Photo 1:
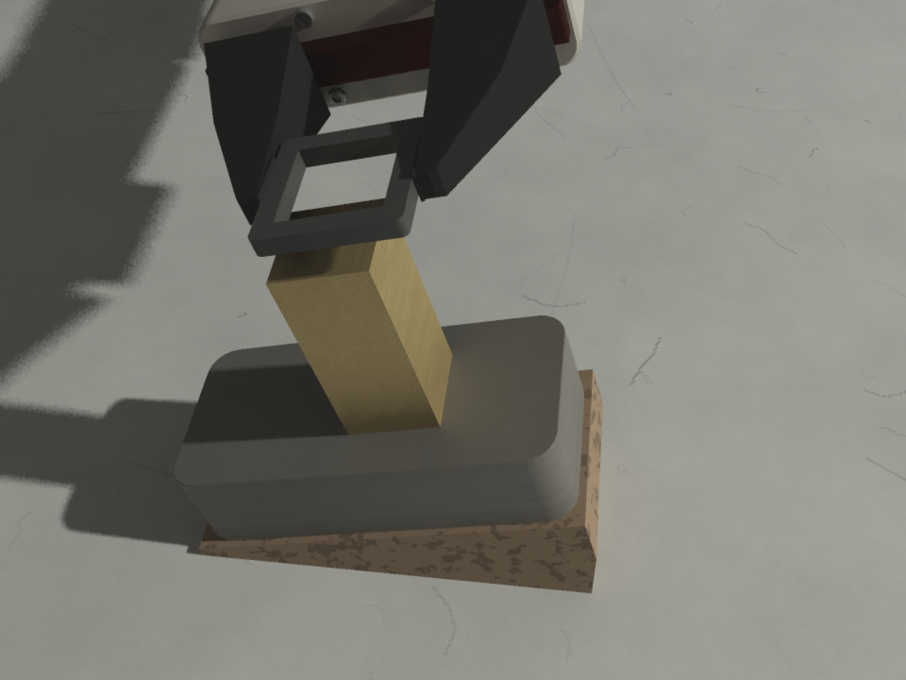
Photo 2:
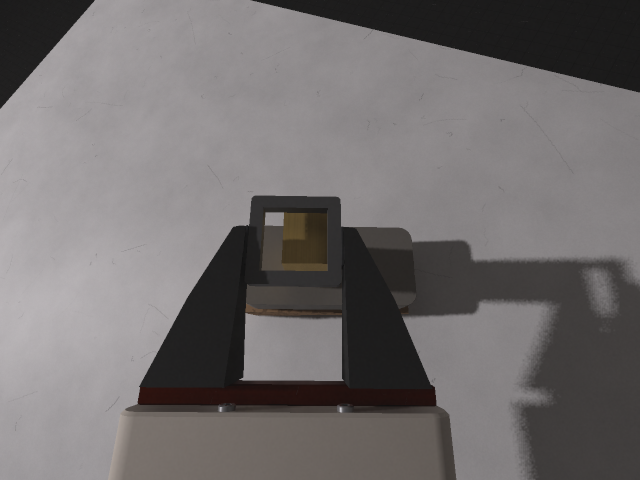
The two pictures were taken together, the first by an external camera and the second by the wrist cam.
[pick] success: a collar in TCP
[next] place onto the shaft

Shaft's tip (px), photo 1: (327, 240)
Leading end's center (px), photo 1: (346, 194)
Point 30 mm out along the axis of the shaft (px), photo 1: (275, 130)
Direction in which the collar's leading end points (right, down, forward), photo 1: [0.28, 0.68, 0.68]
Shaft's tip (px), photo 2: (311, 235)
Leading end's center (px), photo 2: (295, 242)
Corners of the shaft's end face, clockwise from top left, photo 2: (284, 208), (340, 209), (340, 263), (281, 263)
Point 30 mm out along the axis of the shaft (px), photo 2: (311, 205)
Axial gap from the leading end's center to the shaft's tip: 7.4 mm
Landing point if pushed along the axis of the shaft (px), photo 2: (296, 247)
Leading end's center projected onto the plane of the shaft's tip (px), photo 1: (358, 220)
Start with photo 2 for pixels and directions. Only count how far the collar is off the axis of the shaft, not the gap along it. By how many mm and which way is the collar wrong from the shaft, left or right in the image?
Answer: 6.7 mm left
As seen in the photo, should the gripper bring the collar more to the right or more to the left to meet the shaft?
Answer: It should bring it more to the right.
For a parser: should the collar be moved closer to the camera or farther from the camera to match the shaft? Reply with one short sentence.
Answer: It should be moved farther from the camera.
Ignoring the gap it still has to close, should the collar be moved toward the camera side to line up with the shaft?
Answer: No
